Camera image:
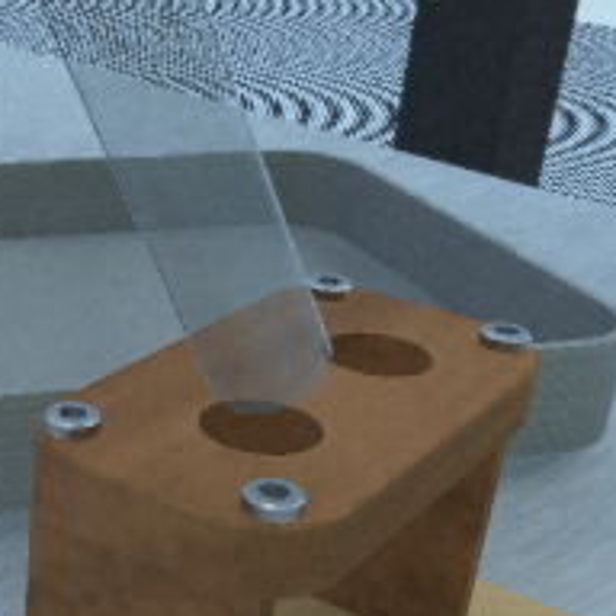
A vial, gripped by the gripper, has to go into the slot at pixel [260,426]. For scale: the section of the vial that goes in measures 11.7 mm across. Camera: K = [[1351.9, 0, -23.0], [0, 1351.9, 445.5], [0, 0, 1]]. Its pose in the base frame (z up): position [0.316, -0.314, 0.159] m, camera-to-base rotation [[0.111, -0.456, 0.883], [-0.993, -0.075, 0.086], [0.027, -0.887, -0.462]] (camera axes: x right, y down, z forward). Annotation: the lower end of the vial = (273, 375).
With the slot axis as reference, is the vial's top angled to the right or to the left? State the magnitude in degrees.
Left, 23°
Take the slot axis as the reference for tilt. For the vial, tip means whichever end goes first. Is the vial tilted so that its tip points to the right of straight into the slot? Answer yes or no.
yes
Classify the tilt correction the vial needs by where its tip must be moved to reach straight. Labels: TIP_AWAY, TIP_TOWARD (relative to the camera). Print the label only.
TIP_TOWARD
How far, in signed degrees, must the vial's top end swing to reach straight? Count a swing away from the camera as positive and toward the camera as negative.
+17°
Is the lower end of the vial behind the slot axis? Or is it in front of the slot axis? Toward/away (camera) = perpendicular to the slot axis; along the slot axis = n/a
In front
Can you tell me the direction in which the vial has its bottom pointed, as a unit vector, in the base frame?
[0.21, -0.43, -0.88]
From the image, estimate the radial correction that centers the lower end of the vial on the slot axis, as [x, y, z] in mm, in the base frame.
[10.7, -0.9, 0.0]
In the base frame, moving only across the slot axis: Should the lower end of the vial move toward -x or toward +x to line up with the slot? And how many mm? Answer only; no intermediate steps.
+x, 11 mm
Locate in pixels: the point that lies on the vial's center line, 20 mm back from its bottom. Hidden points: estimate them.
(201, 200)
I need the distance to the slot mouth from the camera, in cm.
14.3 cm
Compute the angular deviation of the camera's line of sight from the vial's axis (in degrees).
53°
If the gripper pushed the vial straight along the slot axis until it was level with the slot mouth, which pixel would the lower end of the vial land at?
(259, 474)
